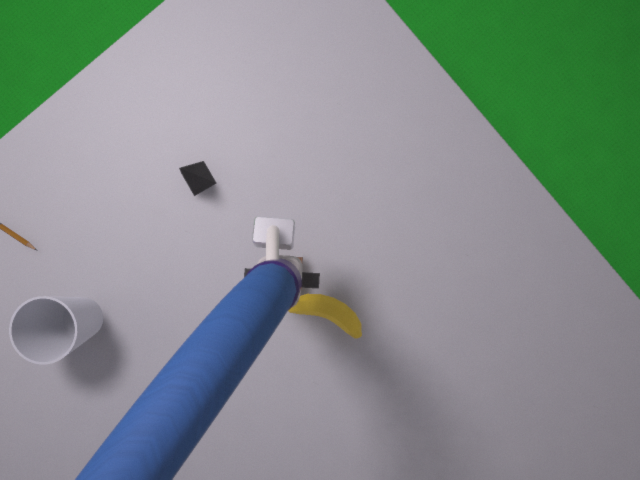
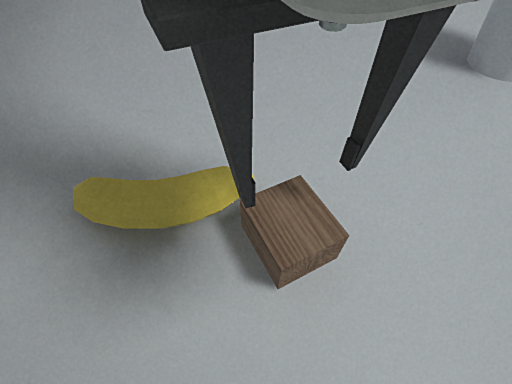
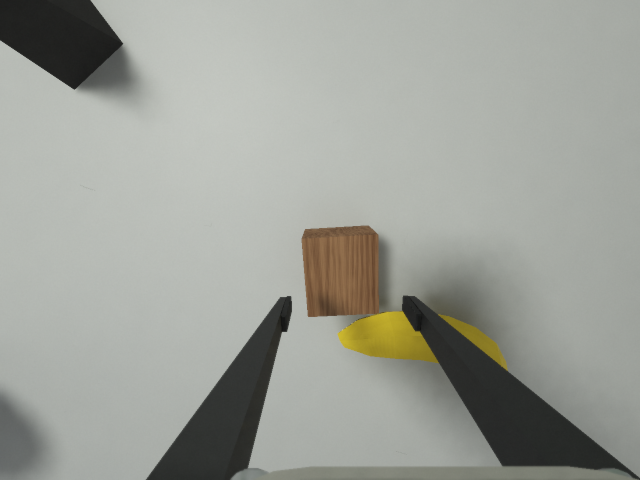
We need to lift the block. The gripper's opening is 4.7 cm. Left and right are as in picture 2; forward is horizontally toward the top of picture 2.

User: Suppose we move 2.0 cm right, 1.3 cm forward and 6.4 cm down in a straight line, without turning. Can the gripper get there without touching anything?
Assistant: No
